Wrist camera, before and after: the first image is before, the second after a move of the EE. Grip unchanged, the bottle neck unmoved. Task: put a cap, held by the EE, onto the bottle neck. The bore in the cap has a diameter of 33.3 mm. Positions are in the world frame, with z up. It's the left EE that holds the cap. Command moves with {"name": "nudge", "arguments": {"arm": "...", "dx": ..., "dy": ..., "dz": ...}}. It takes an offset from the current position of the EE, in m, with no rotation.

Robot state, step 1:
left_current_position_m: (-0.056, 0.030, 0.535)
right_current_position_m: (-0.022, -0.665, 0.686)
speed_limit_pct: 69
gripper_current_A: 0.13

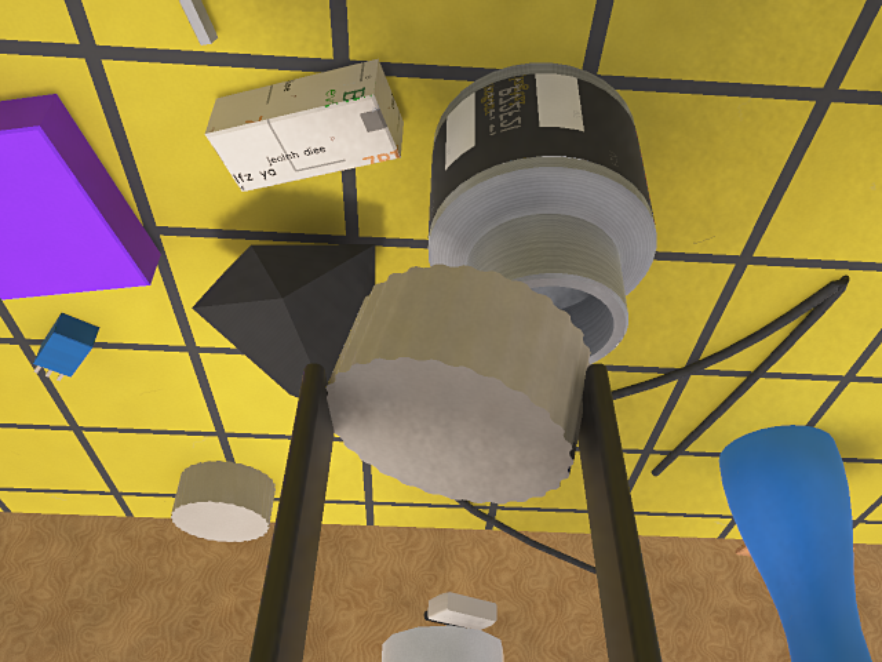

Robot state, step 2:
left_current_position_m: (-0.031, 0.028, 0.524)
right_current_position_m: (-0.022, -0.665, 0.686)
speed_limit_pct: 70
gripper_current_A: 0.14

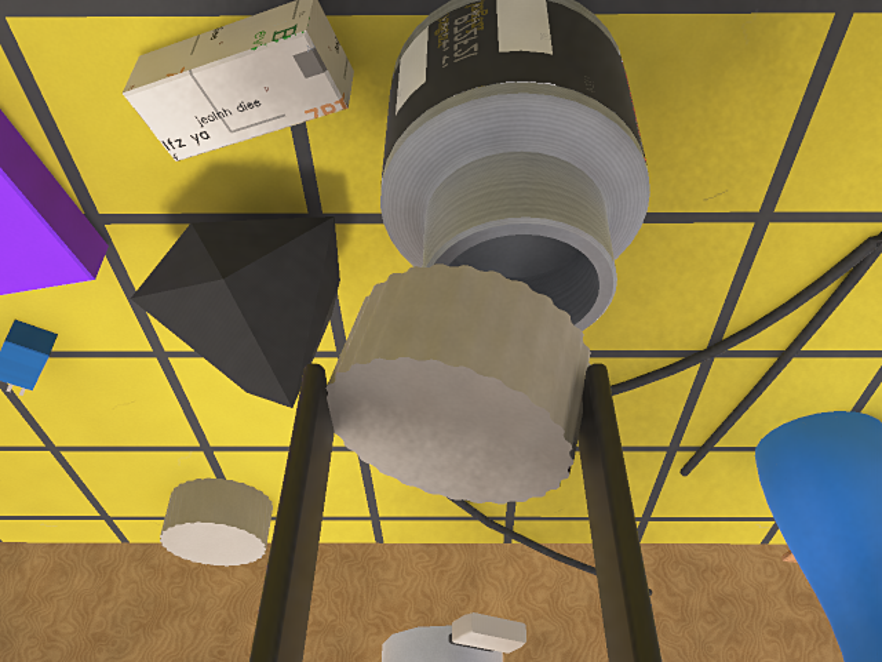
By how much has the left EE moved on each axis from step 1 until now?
(0.025, -0.002, -0.011)
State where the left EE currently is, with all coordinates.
(-0.031, 0.028, 0.524)
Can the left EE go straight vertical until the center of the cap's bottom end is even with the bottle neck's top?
{"name": "nudge", "arguments": {"arm": "left", "dx": 0.000, "dy": 0.000, "dz": -0.008}}
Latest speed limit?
70%
